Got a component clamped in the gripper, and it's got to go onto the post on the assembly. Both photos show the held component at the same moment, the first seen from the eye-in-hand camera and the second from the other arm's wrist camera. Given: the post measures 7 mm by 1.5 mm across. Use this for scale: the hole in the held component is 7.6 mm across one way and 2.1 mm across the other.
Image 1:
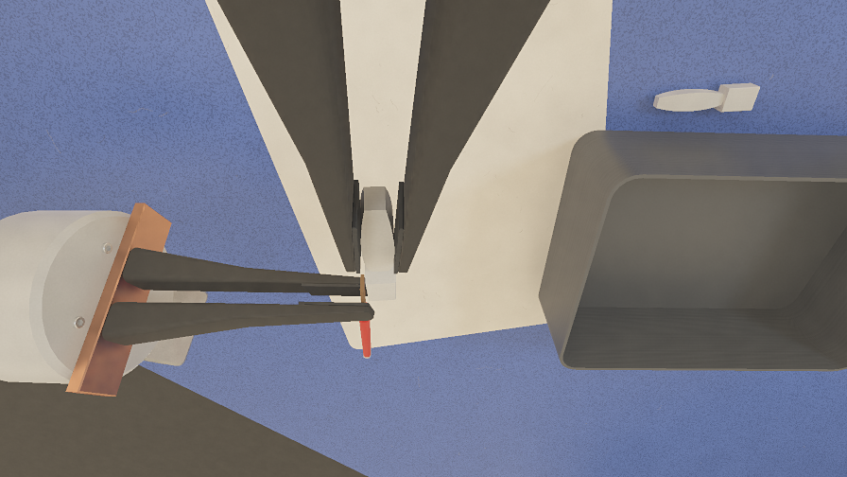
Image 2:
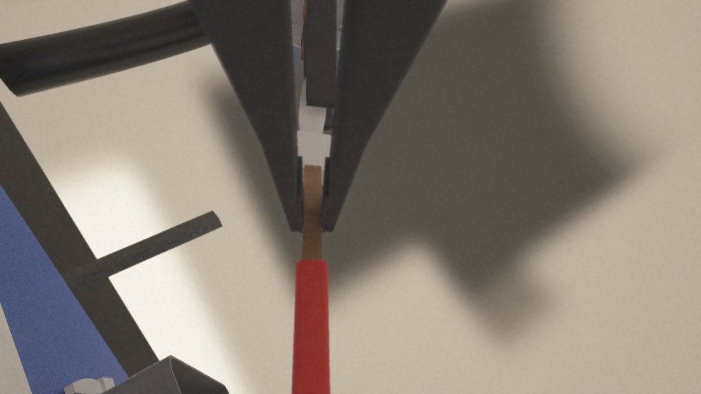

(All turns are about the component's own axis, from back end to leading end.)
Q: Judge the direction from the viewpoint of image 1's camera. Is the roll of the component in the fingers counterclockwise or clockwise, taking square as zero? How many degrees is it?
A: counterclockwise, 3°
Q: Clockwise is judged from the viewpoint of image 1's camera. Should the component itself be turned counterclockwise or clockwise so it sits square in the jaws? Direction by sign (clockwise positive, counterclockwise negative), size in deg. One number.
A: 3
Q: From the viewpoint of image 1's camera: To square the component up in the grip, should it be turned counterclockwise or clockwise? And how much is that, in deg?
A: clockwise, 3°
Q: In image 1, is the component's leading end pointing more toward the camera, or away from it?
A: away
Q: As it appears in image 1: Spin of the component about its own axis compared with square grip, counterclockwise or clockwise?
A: counterclockwise
